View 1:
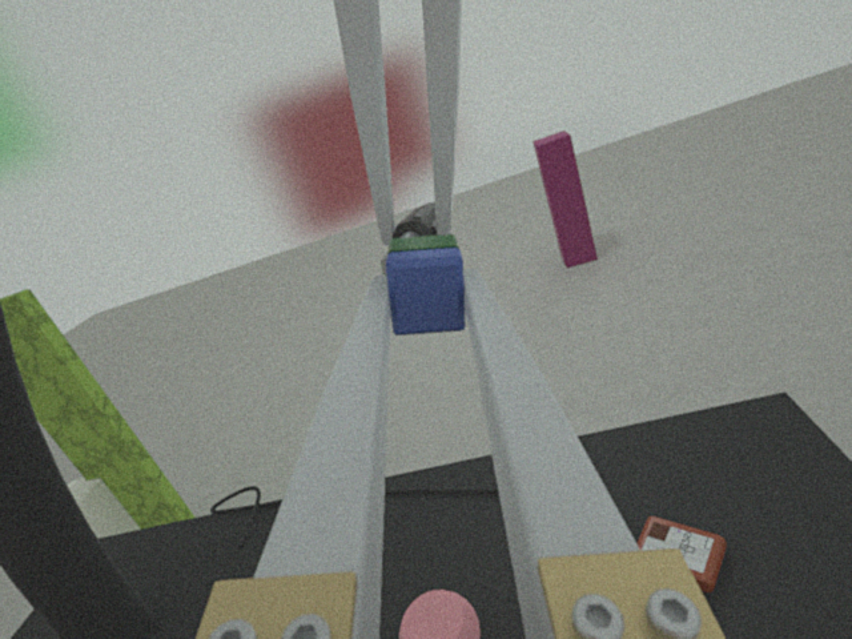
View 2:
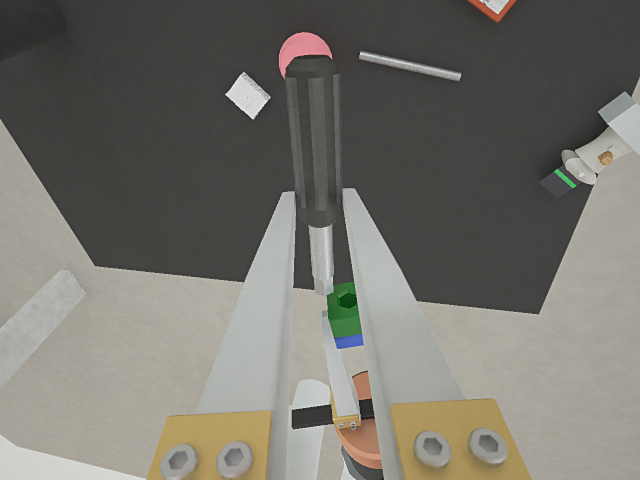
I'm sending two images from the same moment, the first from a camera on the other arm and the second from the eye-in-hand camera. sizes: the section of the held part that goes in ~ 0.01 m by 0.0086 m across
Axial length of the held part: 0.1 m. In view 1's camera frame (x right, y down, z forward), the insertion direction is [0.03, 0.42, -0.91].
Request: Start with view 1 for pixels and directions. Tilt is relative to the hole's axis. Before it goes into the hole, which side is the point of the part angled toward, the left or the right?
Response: It's angled toward the left.

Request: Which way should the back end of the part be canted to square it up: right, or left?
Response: It should be canted left.

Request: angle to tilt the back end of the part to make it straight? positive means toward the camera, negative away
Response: +4.5°

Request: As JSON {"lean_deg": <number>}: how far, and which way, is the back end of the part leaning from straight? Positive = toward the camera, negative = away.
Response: {"lean_deg": -4.5}

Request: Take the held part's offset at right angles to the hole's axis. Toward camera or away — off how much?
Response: 1.4 mm away from the camera.

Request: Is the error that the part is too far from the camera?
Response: Yes
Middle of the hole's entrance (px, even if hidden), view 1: (424, 270)
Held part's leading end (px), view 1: (393, 266)
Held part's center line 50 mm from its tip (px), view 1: (416, 238)
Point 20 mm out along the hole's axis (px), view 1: (423, 252)
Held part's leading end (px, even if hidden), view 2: (324, 290)
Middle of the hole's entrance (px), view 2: (348, 299)
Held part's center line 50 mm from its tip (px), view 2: (318, 194)
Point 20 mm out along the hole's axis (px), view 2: (341, 269)
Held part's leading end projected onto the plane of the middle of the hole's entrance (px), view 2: (327, 301)
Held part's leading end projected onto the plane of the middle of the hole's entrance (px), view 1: (392, 274)

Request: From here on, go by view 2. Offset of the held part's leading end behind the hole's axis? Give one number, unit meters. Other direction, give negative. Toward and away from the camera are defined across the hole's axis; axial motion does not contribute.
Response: 0.0016

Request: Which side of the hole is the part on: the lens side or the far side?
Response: the far side
